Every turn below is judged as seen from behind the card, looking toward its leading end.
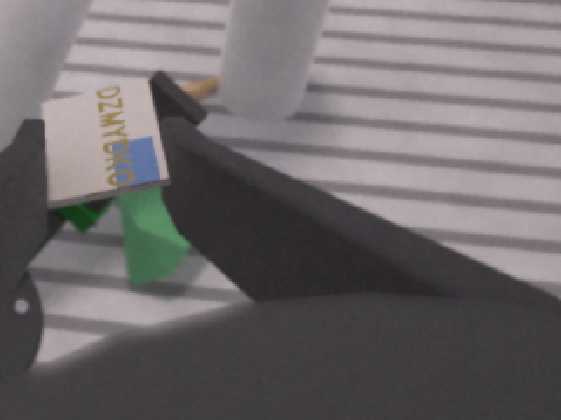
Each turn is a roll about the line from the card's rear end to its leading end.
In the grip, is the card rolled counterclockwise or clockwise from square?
Counterclockwise

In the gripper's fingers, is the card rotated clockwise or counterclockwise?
Counterclockwise

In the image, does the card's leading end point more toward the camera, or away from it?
Away
